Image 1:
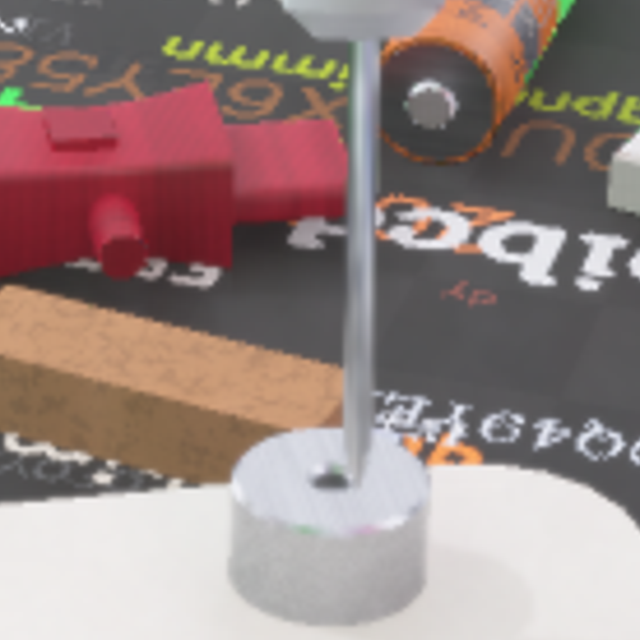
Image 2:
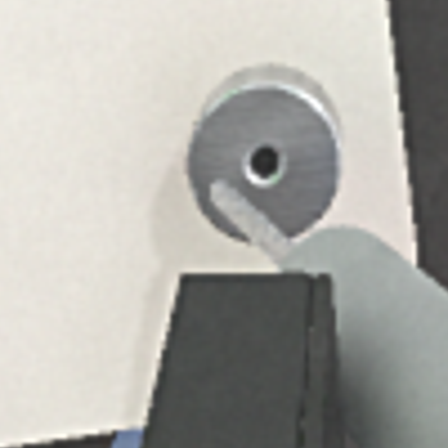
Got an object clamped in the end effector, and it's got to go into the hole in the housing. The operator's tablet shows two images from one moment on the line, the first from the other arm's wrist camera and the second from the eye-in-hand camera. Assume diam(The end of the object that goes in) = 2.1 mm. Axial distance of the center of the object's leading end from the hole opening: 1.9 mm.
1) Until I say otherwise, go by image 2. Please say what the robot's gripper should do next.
Tilt the object's tail end 20° to the left, pivoting on its tip. Move the object 4.8 mm to the right and 1.3 mm toward the top of the picture. Then push it straight in.
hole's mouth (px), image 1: [331, 477]
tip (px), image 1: [357, 489]
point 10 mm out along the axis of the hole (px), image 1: [337, 357]
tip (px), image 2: [211, 184]
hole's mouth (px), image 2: [264, 163]
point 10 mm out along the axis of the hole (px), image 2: [260, 194]
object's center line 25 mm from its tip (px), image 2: [297, 266]
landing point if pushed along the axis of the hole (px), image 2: [212, 179]
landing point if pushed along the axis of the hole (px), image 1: [356, 512]
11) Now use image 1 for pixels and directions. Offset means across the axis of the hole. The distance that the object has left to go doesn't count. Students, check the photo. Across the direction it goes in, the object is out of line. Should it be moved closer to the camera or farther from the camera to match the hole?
Farther
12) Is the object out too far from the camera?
No
